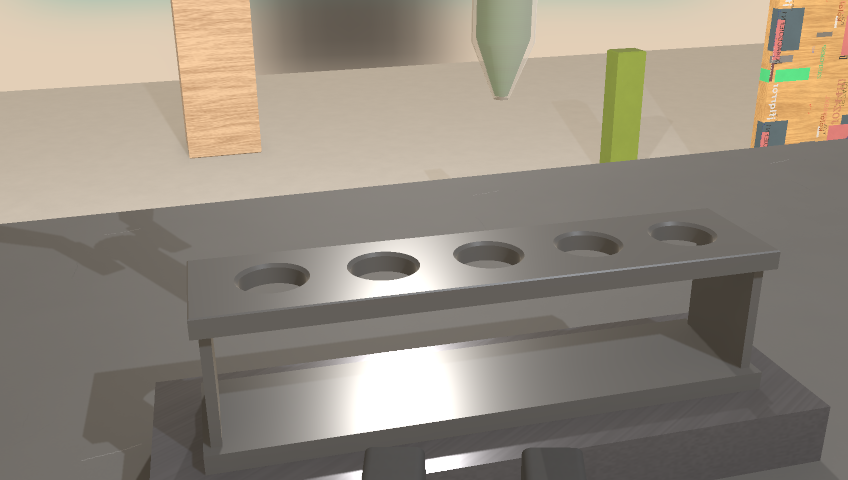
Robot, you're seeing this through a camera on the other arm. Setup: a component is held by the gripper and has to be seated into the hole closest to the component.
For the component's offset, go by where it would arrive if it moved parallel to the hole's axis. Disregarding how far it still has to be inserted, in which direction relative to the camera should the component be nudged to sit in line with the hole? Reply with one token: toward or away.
away
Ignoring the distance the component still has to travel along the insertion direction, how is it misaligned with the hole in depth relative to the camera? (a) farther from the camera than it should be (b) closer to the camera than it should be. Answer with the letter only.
b
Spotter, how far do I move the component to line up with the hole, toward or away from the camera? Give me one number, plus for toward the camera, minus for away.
-9.6 mm
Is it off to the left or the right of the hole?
right
